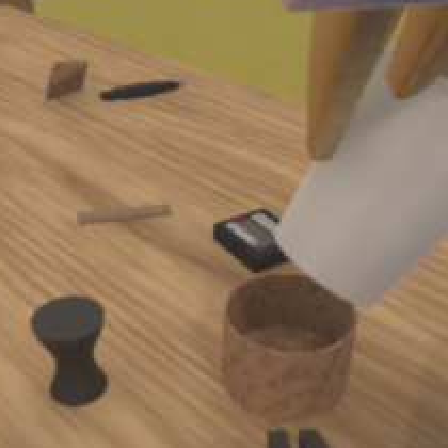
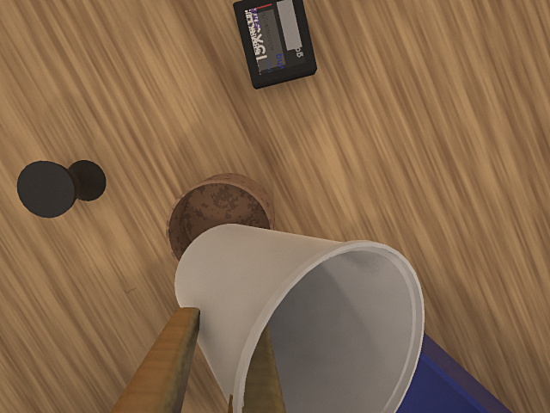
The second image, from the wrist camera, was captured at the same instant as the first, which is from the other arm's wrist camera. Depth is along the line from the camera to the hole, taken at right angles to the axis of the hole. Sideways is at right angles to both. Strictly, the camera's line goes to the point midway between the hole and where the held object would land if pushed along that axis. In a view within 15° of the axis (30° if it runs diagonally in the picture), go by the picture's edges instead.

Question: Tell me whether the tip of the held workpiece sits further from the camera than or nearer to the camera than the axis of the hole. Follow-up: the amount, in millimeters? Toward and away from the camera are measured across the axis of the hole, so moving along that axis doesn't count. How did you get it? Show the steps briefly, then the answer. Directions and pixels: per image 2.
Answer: Image 2: tip at [226, 275], hole at [219, 233]
Image 1: tip at [324, 267], hole at [289, 310]
Let g be the gap along the axis, d the offset away from image 2's camera, and s the offset to the right in image 2
s ≈ 10.3 mm
In image 2 it looks 11.8 mm out along the axis: 0.31 g + 0.95 d - 0.1 s = 11.8
In image 1 it looks 14.7 mm out along the axis: 0.79 g - 0.62 d - 0.01 s = 14.7
Solving: g = 23.4 mm, d = 5.9 mm
So: further, 5.9 mm

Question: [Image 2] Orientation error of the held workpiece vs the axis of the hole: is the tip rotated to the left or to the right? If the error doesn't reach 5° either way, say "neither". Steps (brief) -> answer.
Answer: Tip at [226, 275]
50 mm back along its center line: [307, 334]
If it were straight, that would be at [195, 350]
The difference has a component of 97.0 px to the right
At about 3.84 px/mm, that's 97.0 / 3.84 = 25.3 mm
Its tail end leans asin(25.3 / 50) = 30° that way, so its tip points to the left
So: left

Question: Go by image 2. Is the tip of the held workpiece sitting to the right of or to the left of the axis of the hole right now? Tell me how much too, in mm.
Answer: right, 10.3 mm

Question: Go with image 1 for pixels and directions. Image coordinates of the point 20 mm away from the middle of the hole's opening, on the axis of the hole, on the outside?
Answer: [293, 263]

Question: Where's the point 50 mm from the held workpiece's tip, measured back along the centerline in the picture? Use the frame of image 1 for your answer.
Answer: [422, 139]

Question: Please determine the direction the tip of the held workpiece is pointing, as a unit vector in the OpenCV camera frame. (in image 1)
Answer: [-0.55, 0.78, 0.31]

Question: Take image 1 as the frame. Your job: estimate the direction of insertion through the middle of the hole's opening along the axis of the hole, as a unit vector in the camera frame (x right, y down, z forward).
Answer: [-0.01, 0.83, 0.56]

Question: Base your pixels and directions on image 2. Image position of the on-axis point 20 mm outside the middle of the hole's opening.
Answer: [210, 247]

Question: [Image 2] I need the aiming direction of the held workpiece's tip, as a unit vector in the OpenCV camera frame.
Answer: [-0.55, -0.15, 0.82]

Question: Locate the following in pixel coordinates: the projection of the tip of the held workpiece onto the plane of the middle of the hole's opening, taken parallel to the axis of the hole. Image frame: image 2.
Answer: [234, 255]

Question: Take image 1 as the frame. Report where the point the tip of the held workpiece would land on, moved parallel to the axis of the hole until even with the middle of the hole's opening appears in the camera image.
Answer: [318, 323]

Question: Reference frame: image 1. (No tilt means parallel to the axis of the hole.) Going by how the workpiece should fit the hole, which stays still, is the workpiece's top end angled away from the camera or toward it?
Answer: The top end is angled 18 degrees away from the camera.

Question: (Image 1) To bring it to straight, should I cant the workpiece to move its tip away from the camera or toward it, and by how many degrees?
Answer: Tip away from the camera, 18°
